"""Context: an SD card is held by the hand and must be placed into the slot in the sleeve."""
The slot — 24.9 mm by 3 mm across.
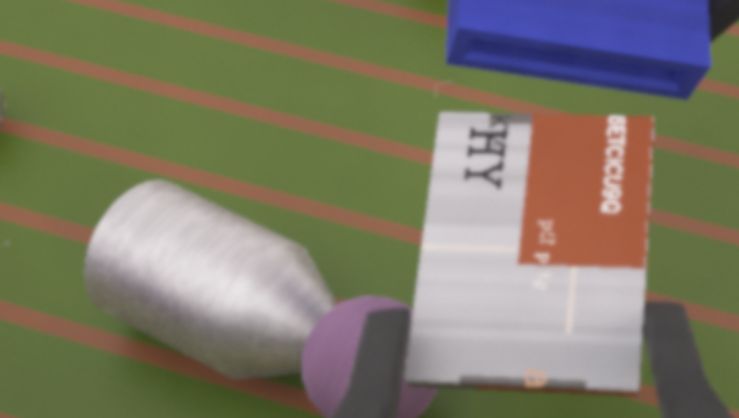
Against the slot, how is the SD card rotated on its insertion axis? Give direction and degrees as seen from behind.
Anticlockwise 21°

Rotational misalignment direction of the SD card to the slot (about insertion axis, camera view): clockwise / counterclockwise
counterclockwise

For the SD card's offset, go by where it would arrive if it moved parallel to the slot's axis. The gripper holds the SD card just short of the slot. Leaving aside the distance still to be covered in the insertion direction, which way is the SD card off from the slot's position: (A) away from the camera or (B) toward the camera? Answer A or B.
B

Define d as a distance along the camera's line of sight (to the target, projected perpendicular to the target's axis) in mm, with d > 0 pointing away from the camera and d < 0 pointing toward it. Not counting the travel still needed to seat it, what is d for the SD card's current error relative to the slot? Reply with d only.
-1.0

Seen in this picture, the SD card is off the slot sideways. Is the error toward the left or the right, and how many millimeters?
Toward the left, 3.6 mm

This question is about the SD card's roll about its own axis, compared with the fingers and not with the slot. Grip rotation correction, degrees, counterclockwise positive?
-6°

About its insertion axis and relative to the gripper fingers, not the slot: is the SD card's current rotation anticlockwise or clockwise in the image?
anticlockwise

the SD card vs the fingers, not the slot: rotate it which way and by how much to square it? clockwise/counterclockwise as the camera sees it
clockwise, 6°

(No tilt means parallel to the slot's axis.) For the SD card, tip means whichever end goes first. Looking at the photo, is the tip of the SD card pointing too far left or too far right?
It's pointing too far right.

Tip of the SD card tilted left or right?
Right
